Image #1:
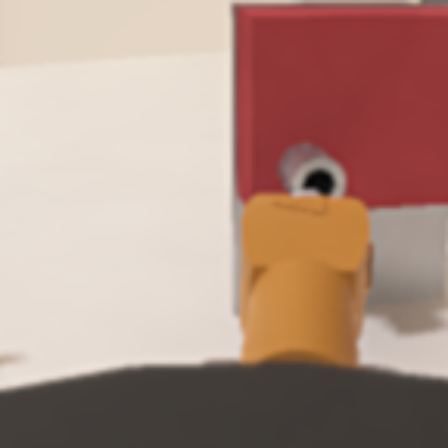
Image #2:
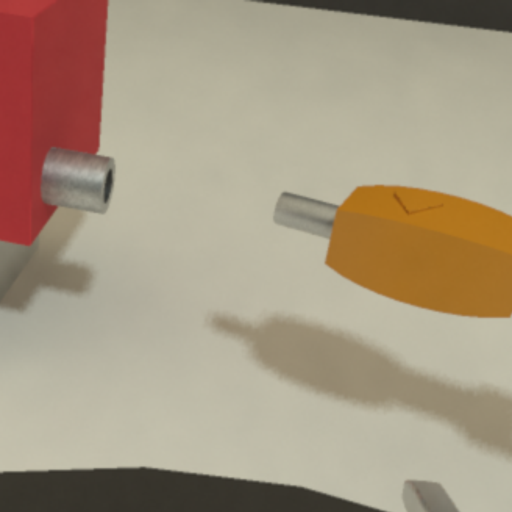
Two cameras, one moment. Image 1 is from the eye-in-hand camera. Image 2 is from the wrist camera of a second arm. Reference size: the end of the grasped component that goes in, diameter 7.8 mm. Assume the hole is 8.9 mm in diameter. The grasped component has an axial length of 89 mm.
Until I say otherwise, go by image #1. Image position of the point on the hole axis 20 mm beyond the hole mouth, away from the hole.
[340, 208]
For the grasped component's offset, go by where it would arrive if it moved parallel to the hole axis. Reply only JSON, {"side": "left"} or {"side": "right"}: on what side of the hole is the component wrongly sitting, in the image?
{"side": "left"}
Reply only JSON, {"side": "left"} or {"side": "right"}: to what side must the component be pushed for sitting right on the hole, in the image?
{"side": "right"}
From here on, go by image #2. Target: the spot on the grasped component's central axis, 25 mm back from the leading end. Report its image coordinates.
[383, 236]
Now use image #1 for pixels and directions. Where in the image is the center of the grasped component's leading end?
[306, 206]
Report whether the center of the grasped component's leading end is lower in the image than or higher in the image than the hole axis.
Higher
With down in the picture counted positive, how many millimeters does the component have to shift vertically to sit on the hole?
9.7 mm
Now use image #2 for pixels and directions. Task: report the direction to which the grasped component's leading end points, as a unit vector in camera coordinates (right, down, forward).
[-0.88, -0.32, 0.35]
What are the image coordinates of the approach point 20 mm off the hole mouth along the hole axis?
[182, 199]
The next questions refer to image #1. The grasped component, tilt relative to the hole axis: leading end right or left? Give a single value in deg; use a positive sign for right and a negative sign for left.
15
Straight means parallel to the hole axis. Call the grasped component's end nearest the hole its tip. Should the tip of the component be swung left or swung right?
It should be swung left.
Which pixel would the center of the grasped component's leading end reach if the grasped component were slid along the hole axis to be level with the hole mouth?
[262, 153]
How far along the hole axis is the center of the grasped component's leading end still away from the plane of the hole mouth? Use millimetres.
45.0 mm
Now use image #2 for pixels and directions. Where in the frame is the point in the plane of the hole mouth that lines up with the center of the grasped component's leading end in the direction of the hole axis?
[94, 174]
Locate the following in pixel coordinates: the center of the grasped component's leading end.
[279, 207]
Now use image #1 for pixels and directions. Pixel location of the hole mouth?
[318, 185]
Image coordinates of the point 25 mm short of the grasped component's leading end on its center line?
[304, 243]
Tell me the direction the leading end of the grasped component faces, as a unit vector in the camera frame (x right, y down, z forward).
[0.03, -0.34, 0.94]
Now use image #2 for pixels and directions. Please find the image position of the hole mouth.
[108, 186]
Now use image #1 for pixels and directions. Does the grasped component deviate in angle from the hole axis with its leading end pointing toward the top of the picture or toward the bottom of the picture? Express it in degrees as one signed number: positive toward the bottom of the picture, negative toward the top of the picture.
2
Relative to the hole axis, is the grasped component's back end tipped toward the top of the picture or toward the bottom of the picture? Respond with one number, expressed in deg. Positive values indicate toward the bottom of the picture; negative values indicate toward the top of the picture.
-2
